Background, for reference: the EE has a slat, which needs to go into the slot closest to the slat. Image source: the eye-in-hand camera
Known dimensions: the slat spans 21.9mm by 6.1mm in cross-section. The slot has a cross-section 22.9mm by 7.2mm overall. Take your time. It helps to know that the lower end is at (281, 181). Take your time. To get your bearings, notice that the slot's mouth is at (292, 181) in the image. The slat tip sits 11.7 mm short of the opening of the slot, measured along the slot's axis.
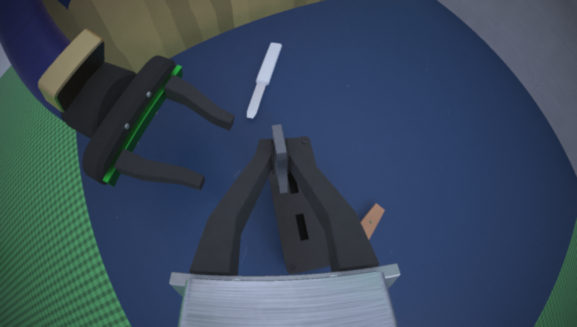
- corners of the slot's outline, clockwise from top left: (285, 169), (293, 168), (299, 192), (290, 194)
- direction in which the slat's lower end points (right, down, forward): [0.00, 0.49, 0.87]
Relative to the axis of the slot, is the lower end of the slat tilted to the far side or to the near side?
near side
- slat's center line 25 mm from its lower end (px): (280, 166)
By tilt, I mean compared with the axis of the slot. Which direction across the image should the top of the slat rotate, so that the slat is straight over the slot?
Right
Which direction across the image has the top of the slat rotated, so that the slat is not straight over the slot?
Left
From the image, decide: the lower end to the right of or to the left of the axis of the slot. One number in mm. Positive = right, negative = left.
-9.1
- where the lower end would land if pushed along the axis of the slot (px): (281, 185)
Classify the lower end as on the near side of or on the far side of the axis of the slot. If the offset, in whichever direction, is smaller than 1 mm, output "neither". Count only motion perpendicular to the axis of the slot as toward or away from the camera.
near side
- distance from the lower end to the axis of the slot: 10.1 mm
